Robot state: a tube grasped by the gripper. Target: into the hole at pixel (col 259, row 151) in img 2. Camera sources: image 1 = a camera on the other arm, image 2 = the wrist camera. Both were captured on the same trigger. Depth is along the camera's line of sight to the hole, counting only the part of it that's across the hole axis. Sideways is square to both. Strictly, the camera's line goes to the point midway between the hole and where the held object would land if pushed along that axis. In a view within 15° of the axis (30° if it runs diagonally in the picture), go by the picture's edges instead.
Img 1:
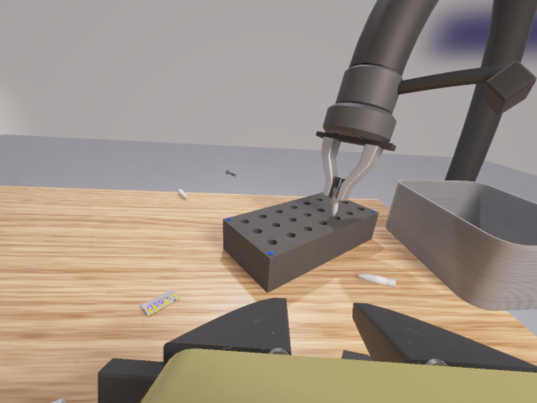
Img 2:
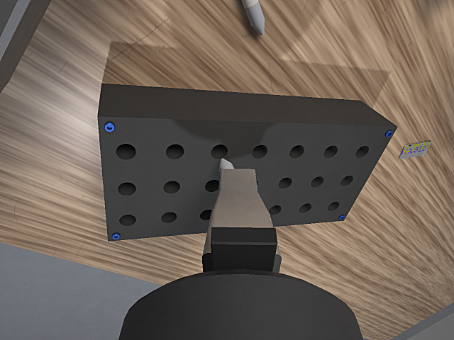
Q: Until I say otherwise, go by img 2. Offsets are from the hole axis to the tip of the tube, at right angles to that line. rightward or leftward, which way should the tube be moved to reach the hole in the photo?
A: rightward
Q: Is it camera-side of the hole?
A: Yes.
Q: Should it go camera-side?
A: No.
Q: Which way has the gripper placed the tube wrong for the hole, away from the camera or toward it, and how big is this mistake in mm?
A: Toward the camera, 10.4 mm.
